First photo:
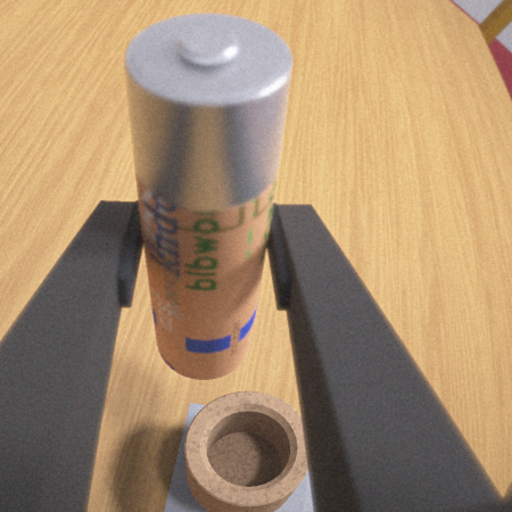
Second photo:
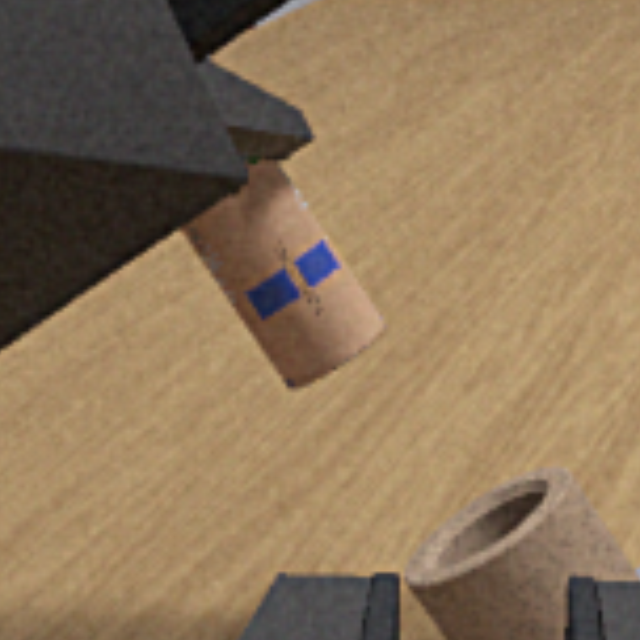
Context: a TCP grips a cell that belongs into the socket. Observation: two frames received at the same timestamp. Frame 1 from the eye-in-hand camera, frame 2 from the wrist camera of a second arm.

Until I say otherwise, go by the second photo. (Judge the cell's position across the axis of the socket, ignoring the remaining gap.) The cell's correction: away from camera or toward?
Toward the camera.
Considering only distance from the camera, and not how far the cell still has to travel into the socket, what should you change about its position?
Move it closer to the camera
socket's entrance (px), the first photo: [249, 446]
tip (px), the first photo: [203, 338]
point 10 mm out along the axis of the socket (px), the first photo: [252, 433]
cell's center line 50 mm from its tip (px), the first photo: [206, 152]
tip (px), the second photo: [338, 358]
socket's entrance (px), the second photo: [485, 523]
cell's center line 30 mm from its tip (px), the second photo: [231, 198]
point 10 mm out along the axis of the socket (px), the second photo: [449, 469]
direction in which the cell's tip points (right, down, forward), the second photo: [0.54, 0.82, 0.19]
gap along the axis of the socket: 30.7 mm
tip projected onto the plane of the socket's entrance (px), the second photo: [445, 515]
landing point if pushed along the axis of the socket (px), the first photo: [202, 395]
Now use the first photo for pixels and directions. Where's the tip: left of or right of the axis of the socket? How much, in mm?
left, 12.4 mm
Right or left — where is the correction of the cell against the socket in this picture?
Right
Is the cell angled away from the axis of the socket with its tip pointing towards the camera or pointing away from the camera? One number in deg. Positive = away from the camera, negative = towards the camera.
1
